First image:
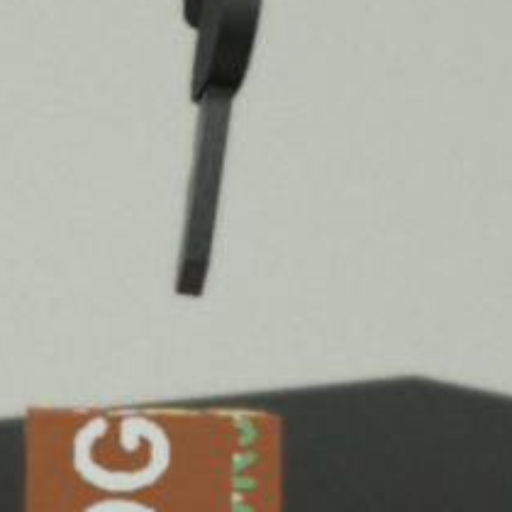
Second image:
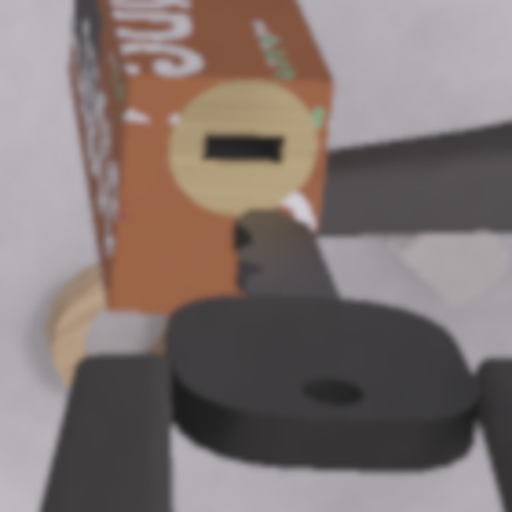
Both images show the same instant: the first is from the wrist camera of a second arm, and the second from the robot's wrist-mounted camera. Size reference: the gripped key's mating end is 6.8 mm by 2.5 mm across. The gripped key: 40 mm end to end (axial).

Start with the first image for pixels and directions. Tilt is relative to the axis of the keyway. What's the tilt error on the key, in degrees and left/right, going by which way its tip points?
7.3° left
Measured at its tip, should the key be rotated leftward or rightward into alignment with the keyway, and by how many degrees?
Rightward, 7.3°
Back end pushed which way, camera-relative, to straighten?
Toward the camera.
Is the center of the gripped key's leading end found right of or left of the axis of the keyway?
Left
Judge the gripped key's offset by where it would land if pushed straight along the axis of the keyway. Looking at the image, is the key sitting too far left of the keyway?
Yes
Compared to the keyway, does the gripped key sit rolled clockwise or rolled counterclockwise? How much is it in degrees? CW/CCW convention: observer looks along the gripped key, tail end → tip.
0.3° counterclockwise
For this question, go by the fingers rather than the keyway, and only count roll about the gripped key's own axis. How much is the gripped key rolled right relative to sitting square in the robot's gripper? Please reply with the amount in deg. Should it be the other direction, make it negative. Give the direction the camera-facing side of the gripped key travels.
-3.4
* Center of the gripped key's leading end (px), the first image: x=187, y=294
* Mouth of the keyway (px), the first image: x=199, y=412
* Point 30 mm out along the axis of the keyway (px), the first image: x=202, y=102
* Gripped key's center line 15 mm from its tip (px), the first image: x=209, y=143
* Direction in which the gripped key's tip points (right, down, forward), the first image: [-0.15, 0.99, -0.08]
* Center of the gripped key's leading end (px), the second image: x=261, y=223
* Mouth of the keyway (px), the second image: x=243, y=148
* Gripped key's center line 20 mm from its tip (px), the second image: x=296, y=320
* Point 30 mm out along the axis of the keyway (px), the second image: x=304, y=331
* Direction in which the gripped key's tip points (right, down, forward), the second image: [-0.03, -0.21, 0.98]
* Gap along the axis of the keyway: 11.3 mm
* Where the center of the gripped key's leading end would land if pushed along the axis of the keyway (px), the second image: x=241, y=160
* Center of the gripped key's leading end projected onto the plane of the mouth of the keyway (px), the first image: x=186, y=411
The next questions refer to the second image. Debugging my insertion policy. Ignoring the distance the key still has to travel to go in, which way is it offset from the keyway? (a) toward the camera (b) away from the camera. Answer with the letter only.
b
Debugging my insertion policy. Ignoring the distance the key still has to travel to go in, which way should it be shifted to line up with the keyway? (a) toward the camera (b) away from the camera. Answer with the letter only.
a
